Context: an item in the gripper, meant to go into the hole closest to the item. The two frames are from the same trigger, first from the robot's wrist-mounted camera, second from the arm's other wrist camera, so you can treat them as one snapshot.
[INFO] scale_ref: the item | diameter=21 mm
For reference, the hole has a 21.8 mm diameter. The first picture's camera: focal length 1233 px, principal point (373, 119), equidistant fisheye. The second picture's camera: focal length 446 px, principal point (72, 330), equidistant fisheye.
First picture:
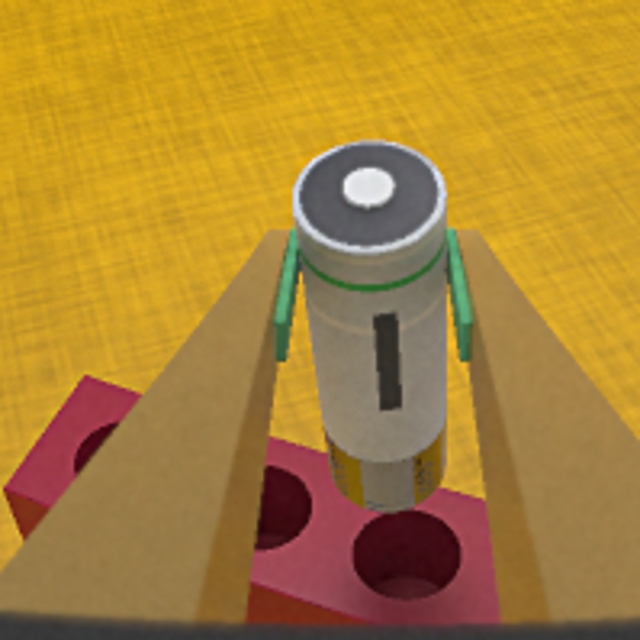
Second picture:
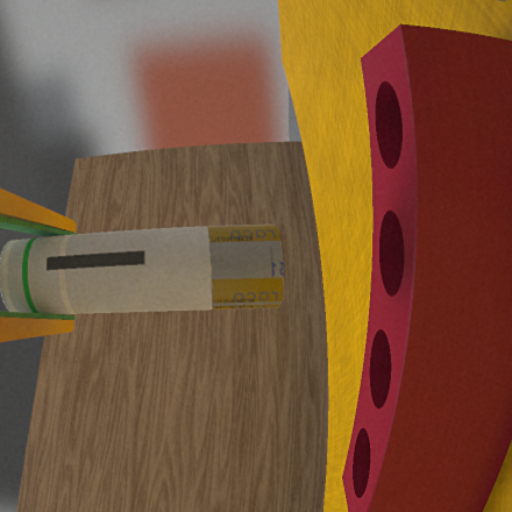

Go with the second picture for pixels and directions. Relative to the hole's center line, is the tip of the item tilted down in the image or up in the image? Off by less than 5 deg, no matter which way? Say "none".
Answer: none

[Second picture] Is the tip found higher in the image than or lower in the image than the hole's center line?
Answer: lower

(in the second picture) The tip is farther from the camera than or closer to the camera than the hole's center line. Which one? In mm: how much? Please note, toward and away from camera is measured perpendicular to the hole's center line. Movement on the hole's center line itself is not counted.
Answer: closer, 0.9 mm

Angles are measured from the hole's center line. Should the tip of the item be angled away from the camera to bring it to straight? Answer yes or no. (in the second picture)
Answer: no
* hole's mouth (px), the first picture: (406, 553)
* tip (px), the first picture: (387, 462)
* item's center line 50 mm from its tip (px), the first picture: (375, 286)
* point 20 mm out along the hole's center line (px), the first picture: (407, 495)
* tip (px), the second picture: (277, 266)
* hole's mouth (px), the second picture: (390, 253)
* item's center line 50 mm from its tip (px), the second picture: (84, 273)
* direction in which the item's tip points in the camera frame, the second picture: [0.96, -0.02, -0.28]
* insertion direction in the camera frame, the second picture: [0.92, 0.01, -0.38]
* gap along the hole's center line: 31.0 mm
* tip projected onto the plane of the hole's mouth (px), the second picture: (391, 267)
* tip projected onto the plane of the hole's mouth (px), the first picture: (388, 555)

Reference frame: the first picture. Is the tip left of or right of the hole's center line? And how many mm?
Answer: left, 3.5 mm
